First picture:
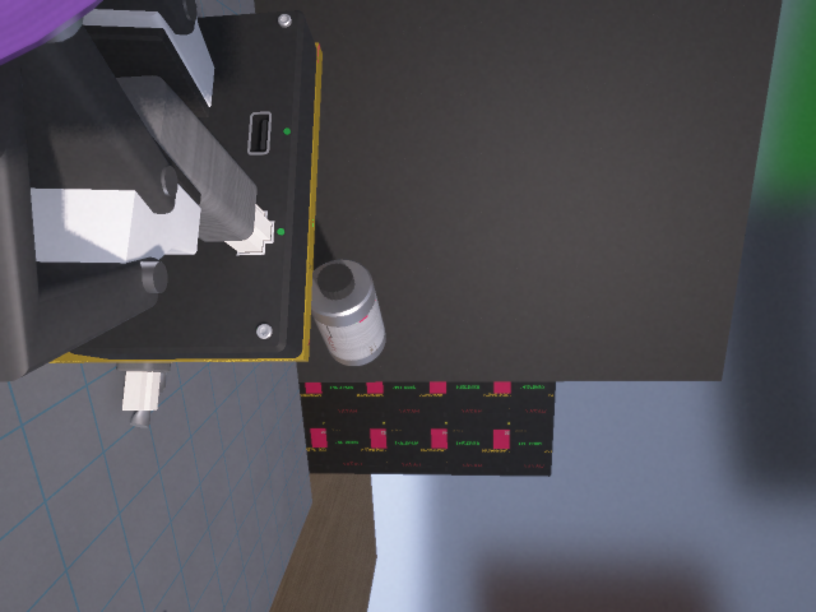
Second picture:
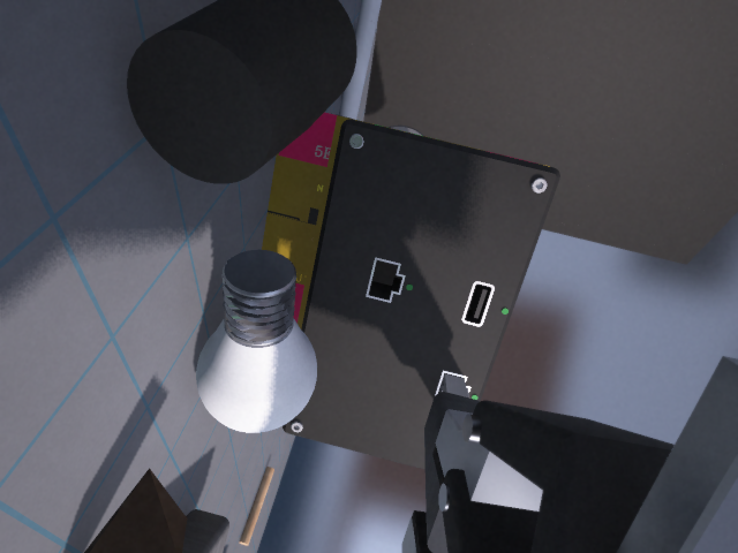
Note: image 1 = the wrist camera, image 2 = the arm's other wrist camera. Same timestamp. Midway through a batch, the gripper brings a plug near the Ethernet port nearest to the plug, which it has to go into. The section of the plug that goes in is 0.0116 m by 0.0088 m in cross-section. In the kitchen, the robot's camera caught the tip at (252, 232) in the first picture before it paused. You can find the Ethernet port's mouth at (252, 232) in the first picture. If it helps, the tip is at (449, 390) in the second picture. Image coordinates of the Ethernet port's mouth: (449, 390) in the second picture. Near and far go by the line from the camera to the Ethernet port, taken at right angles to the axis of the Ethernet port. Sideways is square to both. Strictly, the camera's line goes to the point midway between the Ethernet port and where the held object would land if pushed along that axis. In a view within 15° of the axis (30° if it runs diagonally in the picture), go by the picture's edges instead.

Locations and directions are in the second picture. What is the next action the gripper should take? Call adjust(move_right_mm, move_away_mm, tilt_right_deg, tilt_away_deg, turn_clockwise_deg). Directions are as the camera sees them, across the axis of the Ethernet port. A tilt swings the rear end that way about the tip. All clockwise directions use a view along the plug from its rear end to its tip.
adjust(0.0, 0.0, 0, 0, 0)
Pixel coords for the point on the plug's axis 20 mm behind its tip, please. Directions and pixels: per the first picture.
(219, 203)
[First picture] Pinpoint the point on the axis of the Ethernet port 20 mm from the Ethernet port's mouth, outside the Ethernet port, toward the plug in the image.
(219, 203)
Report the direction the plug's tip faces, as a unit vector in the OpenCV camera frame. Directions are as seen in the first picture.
[0.09, 0.21, 0.97]
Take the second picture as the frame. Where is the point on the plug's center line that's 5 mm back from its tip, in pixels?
(450, 399)
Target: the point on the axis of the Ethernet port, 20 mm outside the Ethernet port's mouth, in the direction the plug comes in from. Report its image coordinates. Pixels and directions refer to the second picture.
(454, 428)
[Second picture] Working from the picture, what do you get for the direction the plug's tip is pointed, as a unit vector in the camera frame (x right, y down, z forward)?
[0.10, -0.29, 0.95]
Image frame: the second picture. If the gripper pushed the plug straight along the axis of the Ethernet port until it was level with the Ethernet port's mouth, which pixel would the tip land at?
(449, 390)
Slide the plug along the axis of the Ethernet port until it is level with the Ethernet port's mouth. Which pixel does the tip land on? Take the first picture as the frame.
(252, 232)
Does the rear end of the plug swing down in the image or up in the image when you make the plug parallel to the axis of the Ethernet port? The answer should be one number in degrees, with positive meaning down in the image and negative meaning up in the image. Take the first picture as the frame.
0.0
